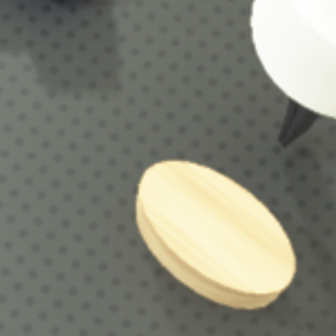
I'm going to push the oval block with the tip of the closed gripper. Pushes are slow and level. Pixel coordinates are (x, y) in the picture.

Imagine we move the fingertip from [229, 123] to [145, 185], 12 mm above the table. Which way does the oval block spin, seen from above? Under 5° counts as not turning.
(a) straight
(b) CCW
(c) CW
b
